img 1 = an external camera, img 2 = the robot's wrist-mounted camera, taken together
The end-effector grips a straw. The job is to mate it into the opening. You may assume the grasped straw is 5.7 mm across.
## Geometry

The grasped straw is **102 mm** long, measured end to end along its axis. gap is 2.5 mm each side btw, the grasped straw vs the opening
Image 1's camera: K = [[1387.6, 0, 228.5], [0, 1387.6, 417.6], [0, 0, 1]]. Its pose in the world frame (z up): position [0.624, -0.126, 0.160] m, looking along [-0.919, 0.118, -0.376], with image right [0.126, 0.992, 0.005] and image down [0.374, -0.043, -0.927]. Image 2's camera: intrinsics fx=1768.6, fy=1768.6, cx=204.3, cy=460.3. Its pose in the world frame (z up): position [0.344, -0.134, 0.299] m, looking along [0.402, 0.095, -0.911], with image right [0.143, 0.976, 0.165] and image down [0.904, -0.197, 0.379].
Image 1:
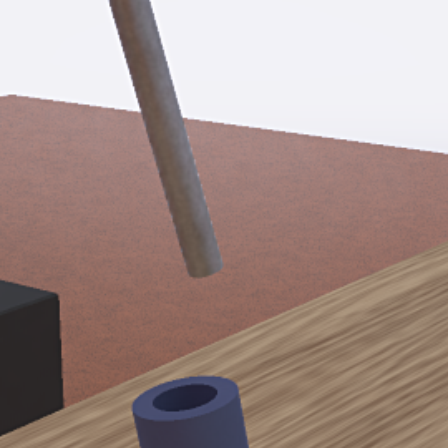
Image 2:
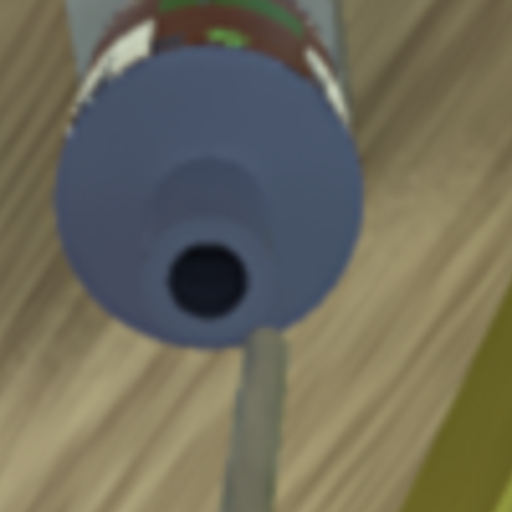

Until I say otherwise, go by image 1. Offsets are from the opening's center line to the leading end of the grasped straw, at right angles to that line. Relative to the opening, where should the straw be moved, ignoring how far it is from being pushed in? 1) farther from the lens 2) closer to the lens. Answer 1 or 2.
1
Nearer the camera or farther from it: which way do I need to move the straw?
Farther from it.
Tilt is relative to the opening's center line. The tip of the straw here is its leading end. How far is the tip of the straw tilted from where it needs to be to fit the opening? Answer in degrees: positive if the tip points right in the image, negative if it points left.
+5°
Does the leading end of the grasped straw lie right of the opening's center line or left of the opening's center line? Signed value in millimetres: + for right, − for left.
+7.0
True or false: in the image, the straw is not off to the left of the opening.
True
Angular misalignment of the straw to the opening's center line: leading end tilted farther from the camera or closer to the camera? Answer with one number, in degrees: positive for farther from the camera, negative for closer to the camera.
+6
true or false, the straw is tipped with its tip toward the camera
false
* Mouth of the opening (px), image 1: x=184, y=397
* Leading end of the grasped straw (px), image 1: x=205, y=269
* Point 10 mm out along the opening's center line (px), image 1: x=173, y=340
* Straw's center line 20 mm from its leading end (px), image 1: x=171, y=148
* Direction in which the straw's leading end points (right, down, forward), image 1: [0.25, 0.84, 0.48]
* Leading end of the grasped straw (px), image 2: x=266, y=348
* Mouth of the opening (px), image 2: x=207, y=281
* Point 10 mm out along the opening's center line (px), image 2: x=207, y=306
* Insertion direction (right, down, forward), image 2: [0.01, -0.41, 0.91]
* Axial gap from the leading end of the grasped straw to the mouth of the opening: 21.2 mm
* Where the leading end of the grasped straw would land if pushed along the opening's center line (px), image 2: x=262, y=292
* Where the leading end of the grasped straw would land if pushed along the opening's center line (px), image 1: x=228, y=394
